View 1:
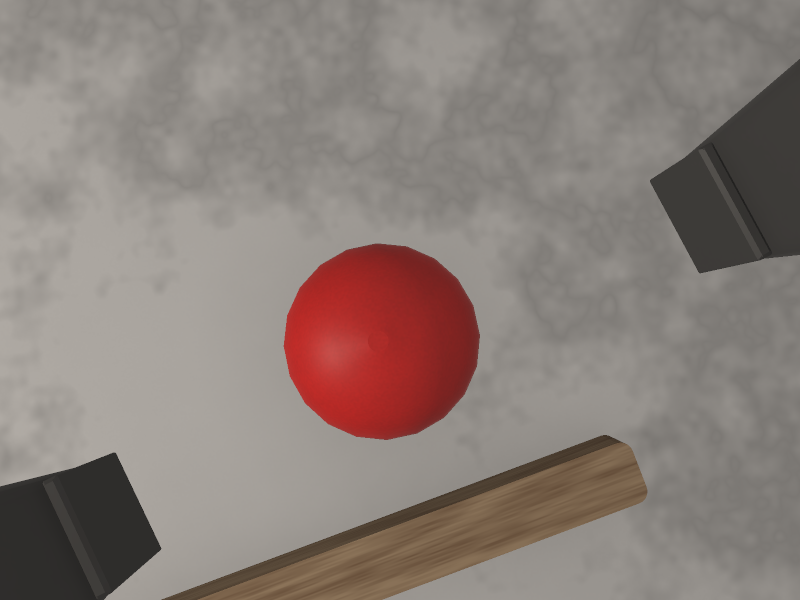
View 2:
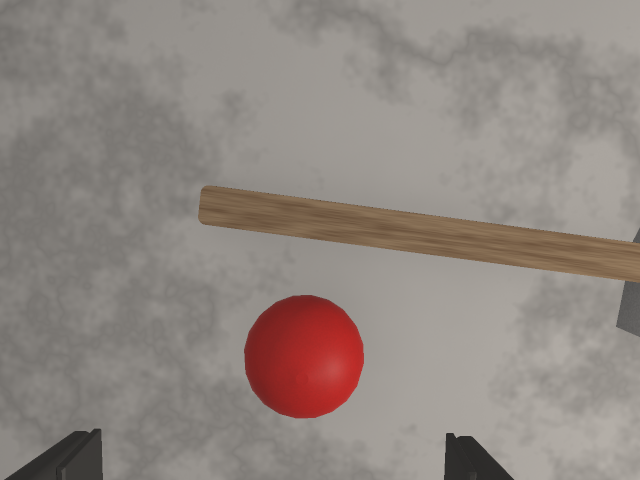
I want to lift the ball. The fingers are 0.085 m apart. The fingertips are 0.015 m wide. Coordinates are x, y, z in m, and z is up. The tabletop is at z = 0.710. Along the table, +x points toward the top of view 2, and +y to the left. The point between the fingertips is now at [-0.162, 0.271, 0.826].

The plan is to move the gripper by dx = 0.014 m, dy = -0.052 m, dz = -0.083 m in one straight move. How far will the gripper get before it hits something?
About 0.079 m

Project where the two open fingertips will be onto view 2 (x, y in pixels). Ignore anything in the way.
[313, 314] and [510, 317]

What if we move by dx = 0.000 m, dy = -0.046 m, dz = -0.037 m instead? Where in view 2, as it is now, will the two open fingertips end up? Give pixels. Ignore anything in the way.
[295, 391] and [551, 395]

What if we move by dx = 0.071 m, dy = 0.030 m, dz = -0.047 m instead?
[70, 176] and [321, 180]

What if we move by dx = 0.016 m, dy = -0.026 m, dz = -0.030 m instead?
[232, 352] and [502, 355]
